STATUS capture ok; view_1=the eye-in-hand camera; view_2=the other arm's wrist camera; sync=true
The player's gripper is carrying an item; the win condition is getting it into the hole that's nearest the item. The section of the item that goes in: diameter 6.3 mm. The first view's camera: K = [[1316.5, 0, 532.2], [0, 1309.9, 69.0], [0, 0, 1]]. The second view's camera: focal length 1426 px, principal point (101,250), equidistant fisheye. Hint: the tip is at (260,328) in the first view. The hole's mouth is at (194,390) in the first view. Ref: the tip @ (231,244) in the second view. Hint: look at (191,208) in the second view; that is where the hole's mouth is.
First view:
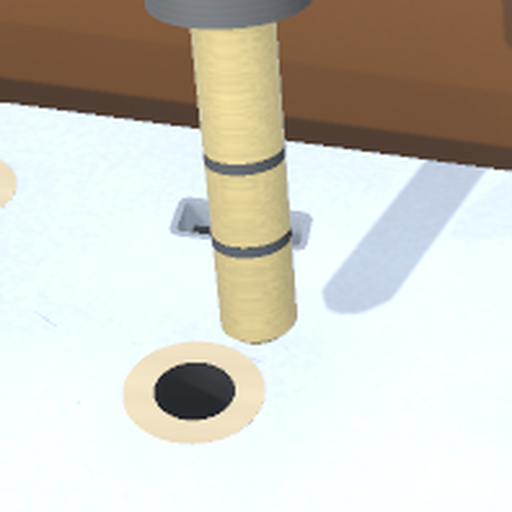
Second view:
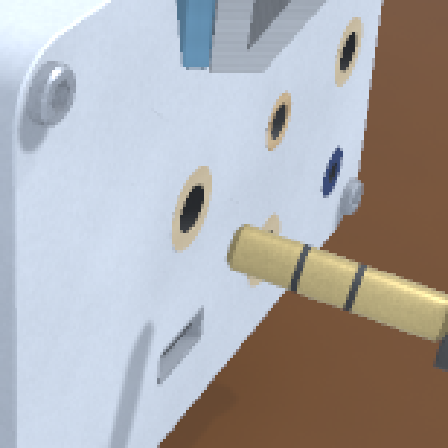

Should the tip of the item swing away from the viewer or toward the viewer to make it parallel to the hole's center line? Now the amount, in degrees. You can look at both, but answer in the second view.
12° away
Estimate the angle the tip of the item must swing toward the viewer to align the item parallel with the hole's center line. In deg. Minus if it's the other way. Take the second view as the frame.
-12
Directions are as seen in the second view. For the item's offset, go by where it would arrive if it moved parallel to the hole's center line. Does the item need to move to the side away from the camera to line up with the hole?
Yes
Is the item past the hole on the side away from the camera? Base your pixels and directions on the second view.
No
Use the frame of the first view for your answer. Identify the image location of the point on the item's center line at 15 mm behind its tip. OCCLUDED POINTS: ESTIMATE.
(246,173)
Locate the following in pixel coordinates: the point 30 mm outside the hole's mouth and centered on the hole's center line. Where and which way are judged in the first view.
(211,109)
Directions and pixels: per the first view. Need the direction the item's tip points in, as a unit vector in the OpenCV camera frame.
[-0.01, 0.91, 0.41]
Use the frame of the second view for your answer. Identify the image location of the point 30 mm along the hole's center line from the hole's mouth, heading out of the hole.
(399,277)
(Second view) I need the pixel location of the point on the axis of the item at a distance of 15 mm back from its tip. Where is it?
(340,282)
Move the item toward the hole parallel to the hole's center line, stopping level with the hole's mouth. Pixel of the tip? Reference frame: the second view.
(174,224)
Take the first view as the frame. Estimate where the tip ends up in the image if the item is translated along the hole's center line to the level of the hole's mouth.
(253,399)
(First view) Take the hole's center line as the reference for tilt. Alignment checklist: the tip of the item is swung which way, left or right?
right
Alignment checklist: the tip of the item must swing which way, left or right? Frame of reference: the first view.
left
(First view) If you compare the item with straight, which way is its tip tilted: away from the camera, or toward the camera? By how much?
Toward the camera, 9 degrees
